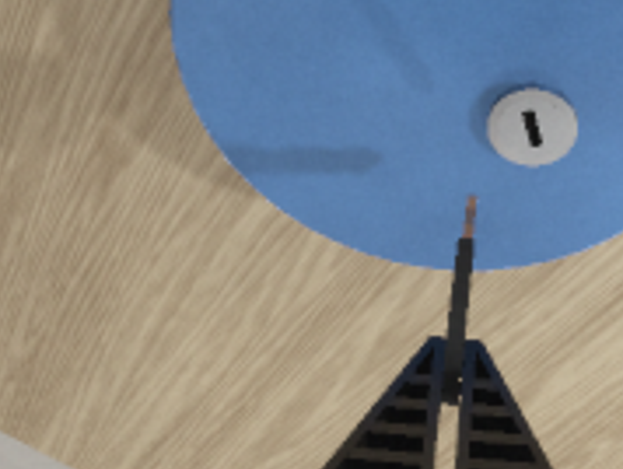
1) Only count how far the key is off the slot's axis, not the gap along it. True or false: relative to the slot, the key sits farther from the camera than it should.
True
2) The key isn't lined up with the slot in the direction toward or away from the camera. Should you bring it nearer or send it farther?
Nearer
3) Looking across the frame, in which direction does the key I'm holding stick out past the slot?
To the left.
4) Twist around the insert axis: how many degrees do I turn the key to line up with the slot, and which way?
19°, counterclockwise
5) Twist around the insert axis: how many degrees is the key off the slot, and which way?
19°, clockwise
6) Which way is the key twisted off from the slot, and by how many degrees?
Clockwise, 19°
